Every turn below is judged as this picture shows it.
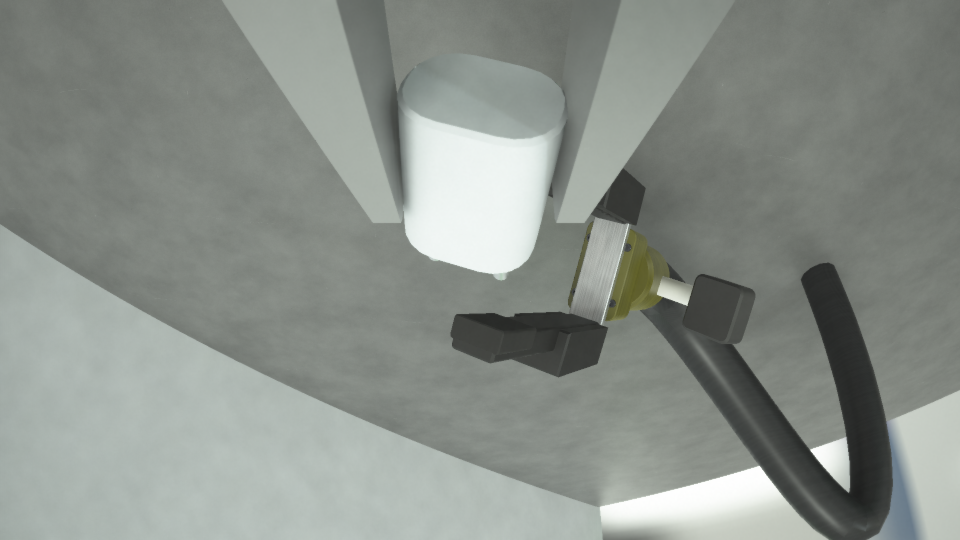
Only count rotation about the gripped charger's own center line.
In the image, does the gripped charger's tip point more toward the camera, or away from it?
away

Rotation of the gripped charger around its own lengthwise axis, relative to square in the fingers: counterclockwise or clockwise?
clockwise
